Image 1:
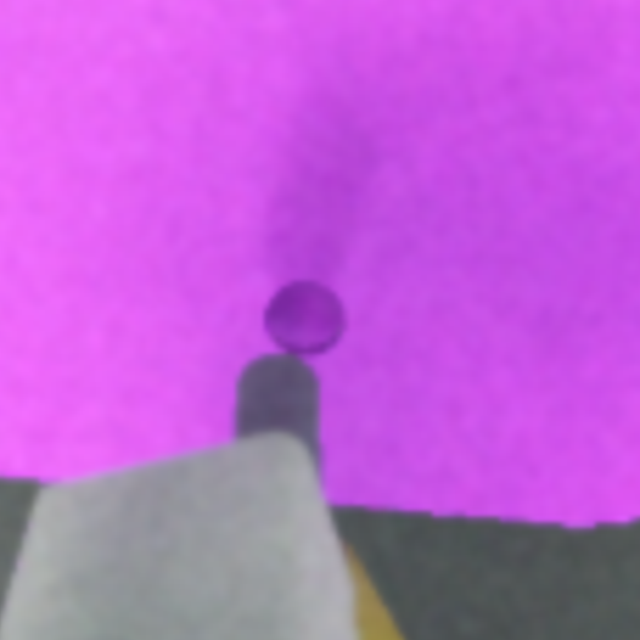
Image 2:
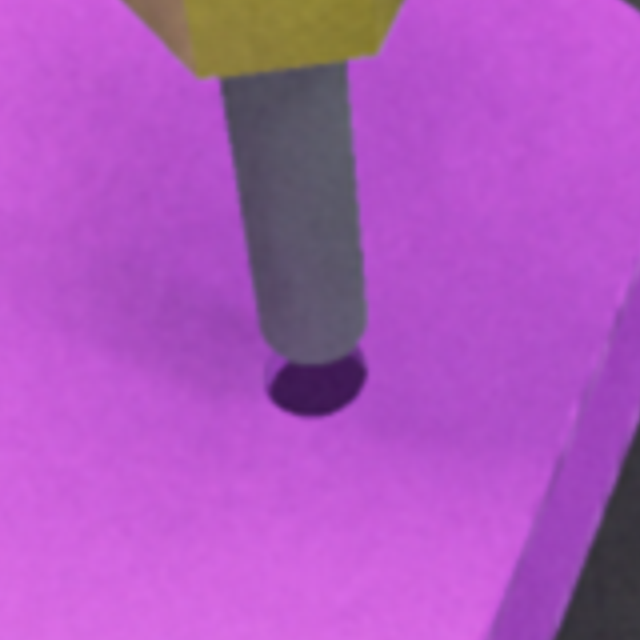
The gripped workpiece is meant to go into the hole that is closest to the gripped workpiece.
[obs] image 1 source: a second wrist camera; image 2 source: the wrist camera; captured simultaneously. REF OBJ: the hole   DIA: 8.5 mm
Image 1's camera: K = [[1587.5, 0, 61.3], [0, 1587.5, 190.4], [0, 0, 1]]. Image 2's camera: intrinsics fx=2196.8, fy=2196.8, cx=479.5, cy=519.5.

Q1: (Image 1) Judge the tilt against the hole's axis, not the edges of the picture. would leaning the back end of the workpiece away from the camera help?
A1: no

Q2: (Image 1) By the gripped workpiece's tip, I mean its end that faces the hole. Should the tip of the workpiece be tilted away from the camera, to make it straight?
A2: Yes

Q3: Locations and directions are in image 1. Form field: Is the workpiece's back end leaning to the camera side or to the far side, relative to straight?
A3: The back end leans 5° to the far side.

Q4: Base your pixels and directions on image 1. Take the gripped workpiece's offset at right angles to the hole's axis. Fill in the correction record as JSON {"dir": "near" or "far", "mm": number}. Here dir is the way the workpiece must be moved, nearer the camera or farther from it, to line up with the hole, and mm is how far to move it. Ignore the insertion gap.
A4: {"dir": "near", "mm": 2.7}

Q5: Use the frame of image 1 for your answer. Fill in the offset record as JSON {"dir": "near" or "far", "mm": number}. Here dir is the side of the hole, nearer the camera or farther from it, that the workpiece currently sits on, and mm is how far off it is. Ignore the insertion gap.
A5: {"dir": "far", "mm": 2.7}

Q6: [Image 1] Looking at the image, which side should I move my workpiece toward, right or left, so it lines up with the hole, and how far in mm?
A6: Right, 2.6 mm
